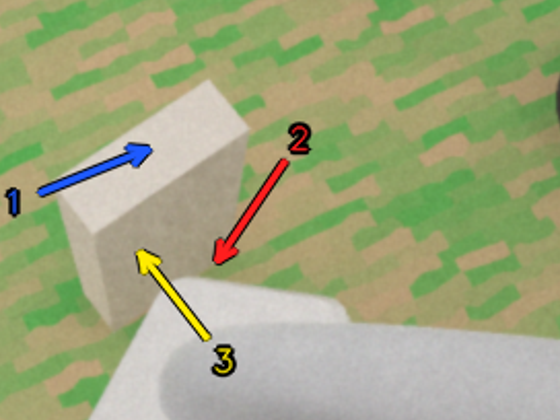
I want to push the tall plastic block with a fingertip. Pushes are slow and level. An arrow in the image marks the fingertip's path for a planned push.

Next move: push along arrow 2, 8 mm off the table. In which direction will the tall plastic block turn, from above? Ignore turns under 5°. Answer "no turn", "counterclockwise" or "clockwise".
clockwise

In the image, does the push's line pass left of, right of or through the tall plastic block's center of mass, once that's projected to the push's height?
Right of it

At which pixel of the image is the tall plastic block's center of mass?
(154, 222)

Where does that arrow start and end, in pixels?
From (284, 162) to (218, 260)
